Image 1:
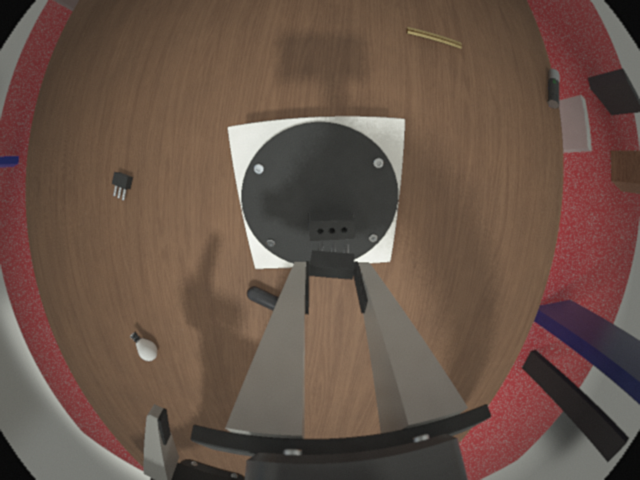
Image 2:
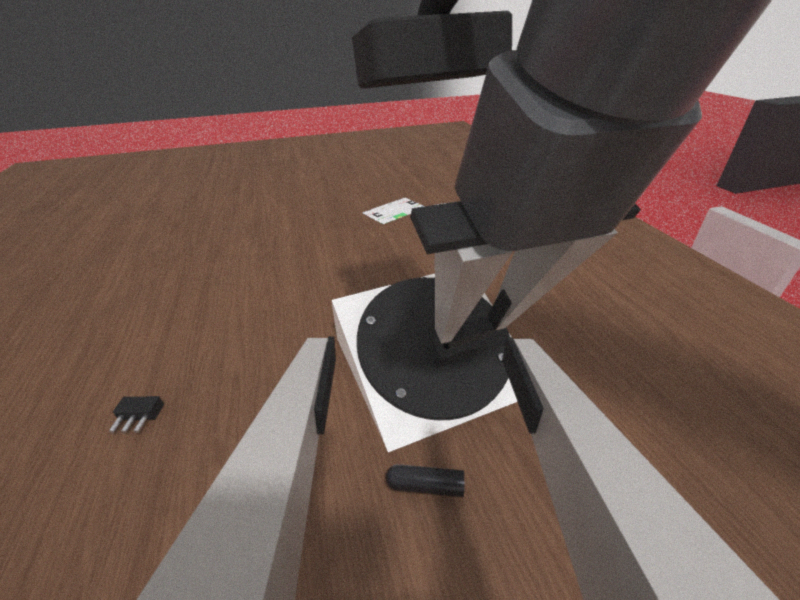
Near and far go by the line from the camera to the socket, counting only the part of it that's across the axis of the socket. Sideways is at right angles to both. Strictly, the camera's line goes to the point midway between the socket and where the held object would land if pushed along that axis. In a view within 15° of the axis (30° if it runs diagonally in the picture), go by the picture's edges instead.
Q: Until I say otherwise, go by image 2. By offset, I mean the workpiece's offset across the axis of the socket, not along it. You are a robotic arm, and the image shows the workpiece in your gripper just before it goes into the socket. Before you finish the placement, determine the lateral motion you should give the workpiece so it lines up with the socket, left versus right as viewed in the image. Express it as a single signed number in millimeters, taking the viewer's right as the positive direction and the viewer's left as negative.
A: -3.9 mm
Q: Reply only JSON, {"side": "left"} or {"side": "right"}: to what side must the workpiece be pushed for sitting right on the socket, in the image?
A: {"side": "left"}
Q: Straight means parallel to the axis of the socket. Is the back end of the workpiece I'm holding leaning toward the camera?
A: Yes.
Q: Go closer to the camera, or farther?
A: Farther.
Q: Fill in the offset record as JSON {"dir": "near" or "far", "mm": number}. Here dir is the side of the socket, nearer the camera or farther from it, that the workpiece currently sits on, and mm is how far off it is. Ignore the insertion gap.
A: {"dir": "near", "mm": 3.0}
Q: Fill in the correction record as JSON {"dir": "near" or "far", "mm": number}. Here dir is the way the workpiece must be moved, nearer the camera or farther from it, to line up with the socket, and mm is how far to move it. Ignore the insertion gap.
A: {"dir": "far", "mm": 3.0}
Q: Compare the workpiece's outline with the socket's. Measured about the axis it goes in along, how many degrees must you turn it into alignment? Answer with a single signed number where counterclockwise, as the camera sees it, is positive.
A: +4 degrees
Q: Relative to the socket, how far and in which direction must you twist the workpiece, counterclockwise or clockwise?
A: Twist it 4° counterclockwise.
